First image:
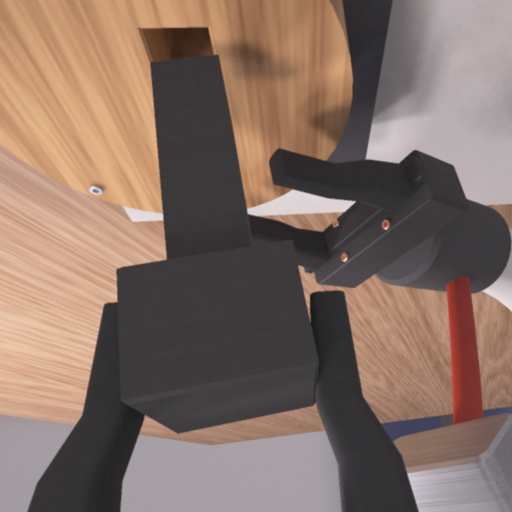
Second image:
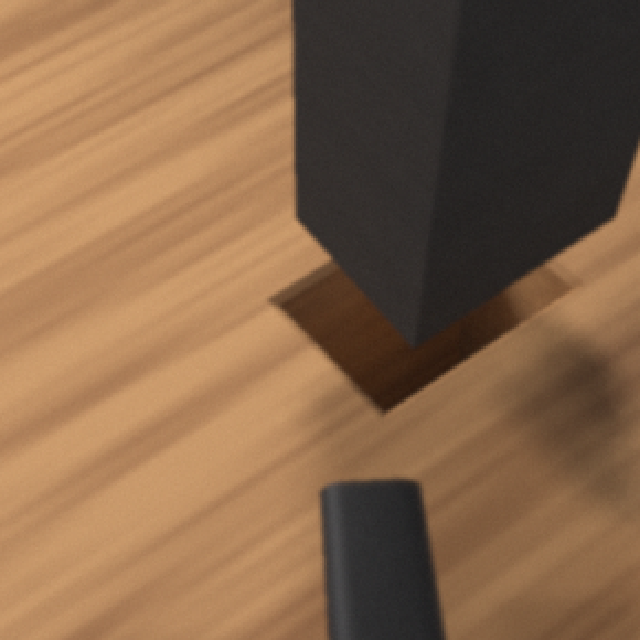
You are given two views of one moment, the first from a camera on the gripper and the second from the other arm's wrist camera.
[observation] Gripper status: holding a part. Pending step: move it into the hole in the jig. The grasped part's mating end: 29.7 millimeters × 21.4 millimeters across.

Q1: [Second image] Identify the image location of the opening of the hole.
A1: [425, 292]
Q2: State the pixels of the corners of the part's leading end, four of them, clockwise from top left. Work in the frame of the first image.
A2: [149, 62], [218, 54], [232, 126], [175, 134]
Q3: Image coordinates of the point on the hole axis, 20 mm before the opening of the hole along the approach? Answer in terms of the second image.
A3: [424, 172]
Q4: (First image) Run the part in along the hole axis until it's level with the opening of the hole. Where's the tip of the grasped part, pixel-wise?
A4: [196, 66]
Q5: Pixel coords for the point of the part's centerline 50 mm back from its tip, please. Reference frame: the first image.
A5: [211, 216]
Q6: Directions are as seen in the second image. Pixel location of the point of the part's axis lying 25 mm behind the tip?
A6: [483, 53]
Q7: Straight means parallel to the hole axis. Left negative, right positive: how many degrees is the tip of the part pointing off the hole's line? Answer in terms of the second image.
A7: -5.2°
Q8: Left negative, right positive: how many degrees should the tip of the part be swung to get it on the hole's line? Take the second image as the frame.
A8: 5.2°
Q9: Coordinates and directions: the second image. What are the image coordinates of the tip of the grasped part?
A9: [456, 218]
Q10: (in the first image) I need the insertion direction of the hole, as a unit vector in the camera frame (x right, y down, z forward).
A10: [-0.08, -0.92, 0.39]
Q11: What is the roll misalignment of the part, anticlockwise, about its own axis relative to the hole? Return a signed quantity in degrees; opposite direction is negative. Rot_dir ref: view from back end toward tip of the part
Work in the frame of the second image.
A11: 0.0
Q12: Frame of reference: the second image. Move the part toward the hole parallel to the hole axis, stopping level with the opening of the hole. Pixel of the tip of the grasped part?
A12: [455, 306]
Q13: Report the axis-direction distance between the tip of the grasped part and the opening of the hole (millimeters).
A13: 15 mm
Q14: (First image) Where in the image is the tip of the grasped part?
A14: [195, 97]
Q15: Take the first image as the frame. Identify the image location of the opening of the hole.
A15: [186, 69]
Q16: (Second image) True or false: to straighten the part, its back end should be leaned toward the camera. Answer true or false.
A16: false
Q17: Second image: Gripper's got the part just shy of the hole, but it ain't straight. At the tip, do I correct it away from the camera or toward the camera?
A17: Toward
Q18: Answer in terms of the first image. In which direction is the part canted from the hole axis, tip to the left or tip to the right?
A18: Left
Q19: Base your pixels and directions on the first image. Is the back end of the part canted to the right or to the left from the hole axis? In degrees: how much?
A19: Right, 7.2°
